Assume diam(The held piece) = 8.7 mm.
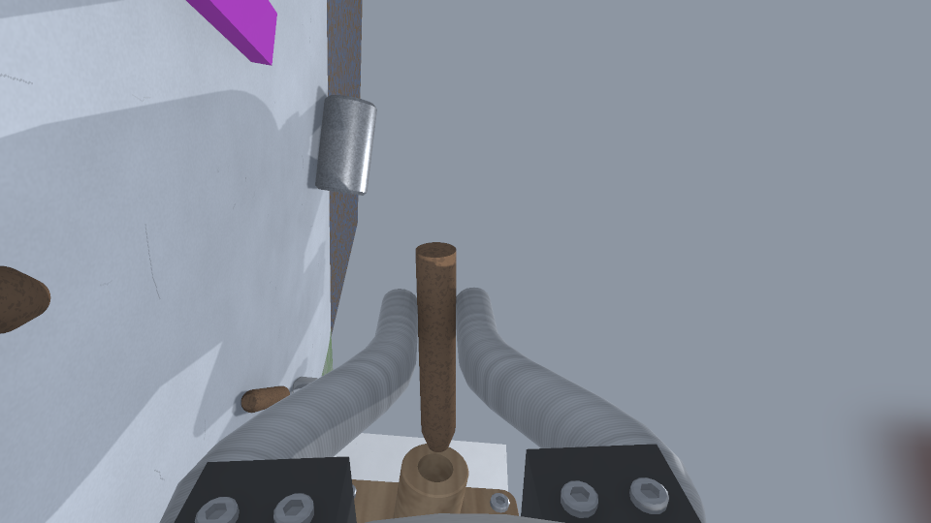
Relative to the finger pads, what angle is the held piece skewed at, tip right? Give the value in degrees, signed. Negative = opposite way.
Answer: 0.0
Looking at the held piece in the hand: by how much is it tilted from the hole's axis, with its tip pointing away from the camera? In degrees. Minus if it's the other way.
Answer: +1.6
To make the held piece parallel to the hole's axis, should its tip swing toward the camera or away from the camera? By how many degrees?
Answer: toward, 1.6°
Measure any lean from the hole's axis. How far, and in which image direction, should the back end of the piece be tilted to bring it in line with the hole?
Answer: 9.0° to the right
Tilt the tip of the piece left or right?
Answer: Left
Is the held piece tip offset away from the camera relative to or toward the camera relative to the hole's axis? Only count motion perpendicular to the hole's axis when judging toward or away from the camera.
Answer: away
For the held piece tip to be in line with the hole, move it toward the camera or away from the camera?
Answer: toward
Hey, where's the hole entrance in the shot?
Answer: (435, 467)
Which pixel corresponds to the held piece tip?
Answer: (438, 444)
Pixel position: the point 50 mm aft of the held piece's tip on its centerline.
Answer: (436, 267)
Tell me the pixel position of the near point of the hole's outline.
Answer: (432, 481)
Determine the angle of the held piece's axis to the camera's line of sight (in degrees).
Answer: 45.4°
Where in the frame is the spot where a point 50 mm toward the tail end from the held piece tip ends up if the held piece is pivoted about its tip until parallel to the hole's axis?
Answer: (472, 269)
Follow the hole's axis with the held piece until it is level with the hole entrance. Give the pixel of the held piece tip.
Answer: (437, 451)
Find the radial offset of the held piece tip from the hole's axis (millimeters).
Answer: 5.2 mm
